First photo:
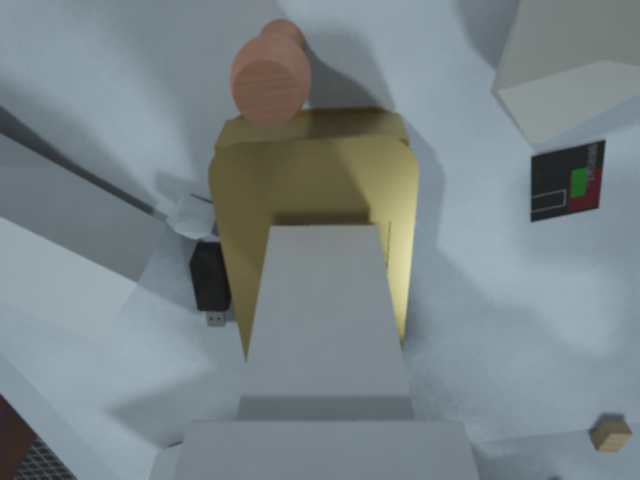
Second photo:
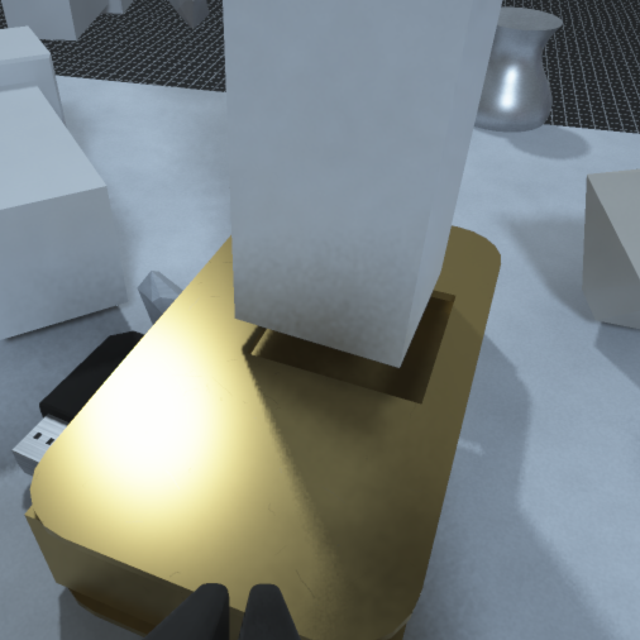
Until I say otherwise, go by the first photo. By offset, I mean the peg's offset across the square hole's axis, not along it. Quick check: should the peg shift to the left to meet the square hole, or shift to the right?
It should shift to the right.

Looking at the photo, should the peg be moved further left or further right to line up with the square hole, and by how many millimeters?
Further right, 5 mm

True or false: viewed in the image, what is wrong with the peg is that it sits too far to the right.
False

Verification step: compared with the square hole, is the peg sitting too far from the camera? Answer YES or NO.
NO

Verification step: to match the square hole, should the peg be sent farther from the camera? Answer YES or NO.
YES

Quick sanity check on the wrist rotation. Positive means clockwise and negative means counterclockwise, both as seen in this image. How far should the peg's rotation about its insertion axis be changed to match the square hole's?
-1.8°

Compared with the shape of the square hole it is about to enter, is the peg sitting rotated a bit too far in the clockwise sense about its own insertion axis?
Yes

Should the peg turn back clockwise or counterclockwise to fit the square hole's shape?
counterclockwise
